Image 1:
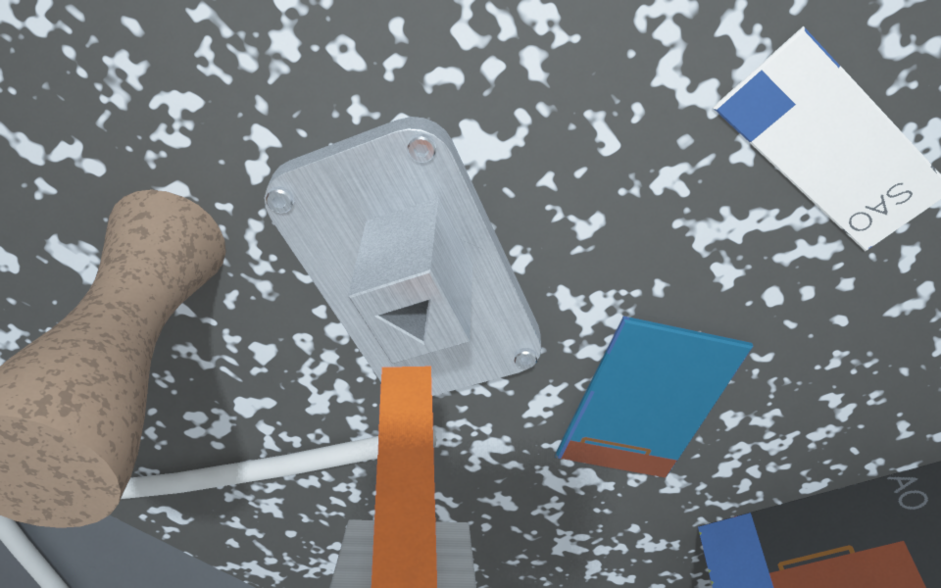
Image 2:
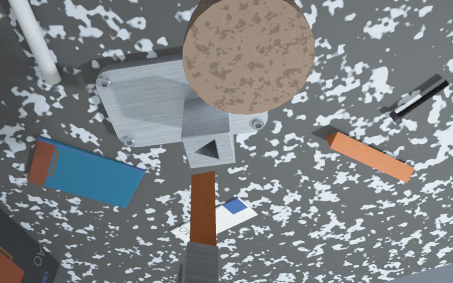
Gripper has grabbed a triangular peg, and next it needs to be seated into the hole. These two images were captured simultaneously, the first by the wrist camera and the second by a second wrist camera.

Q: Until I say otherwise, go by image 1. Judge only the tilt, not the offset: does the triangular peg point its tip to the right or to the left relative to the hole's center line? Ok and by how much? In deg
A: Left, 5°

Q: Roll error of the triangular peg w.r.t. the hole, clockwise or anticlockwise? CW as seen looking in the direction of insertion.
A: Clockwise

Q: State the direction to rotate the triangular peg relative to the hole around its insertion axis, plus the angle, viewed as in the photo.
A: counterclockwise, 24°

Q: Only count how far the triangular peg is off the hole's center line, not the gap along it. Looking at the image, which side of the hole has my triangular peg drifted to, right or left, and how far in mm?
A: Right, 0.9 mm

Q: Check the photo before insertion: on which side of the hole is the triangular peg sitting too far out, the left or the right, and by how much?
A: The right, 0.9 mm

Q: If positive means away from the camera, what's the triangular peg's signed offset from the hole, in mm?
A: +1.5 mm

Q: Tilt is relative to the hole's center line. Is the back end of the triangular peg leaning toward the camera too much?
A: Yes

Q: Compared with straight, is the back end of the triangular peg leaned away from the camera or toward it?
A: Toward the camera
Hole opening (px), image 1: (410, 320)
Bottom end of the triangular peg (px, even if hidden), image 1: (406, 375)
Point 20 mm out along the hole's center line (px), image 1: (401, 386)
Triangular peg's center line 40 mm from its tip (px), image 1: (405, 545)
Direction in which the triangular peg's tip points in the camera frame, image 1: [-0.06, -0.61, 0.79]
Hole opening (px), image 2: (209, 151)
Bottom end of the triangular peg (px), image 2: (204, 176)
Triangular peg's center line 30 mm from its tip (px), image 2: (205, 241)
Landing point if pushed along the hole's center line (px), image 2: (205, 151)
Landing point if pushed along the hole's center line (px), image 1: (413, 325)
